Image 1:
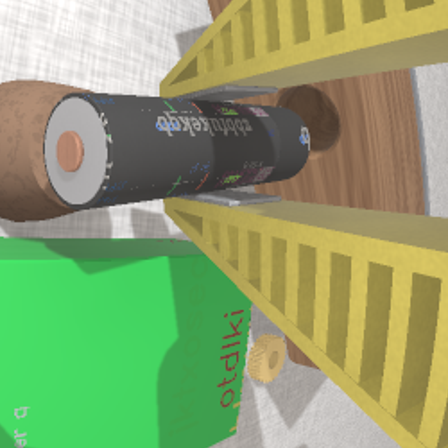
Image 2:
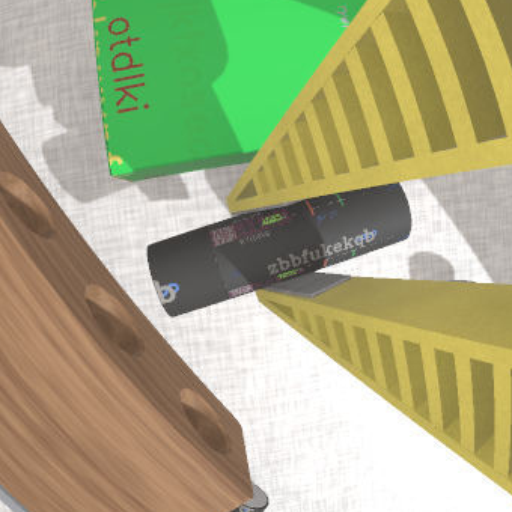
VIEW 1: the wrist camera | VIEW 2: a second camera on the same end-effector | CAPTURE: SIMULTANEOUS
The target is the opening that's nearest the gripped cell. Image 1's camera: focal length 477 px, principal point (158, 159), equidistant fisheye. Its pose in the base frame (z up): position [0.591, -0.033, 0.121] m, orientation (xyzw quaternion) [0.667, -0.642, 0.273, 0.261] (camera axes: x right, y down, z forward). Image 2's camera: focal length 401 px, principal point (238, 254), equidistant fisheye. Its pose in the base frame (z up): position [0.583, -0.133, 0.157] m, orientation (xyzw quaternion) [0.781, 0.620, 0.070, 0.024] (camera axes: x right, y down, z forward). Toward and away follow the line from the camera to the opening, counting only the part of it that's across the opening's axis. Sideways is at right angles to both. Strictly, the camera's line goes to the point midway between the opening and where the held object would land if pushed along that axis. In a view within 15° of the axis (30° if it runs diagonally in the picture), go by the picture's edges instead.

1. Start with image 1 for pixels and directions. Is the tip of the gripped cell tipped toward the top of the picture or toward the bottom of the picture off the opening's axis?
Down
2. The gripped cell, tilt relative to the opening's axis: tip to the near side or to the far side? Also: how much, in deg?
Far side, 11 deg
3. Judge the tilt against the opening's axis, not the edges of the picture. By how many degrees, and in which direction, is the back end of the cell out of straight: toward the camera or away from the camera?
11°, toward the camera
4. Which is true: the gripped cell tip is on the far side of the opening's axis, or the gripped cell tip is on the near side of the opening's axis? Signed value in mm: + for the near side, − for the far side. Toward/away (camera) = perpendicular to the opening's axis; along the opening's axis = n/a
-0.7
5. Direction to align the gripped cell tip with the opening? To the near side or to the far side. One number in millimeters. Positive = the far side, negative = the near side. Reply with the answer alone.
-0.7
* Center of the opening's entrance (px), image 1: (304, 122)
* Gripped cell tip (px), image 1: (278, 143)
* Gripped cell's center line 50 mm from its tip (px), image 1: (153, 148)
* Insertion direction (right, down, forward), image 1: [0.66, -0.38, 0.65]
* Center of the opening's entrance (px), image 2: (115, 319)
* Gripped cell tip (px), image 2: (159, 281)
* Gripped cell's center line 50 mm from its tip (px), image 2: (331, 225)
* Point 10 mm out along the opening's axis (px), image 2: (142, 298)
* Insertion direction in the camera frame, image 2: [-0.79, 0.61, 0.01]
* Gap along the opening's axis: 17.0 mm
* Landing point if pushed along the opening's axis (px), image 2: (114, 317)
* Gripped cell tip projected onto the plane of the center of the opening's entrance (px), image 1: (303, 124)
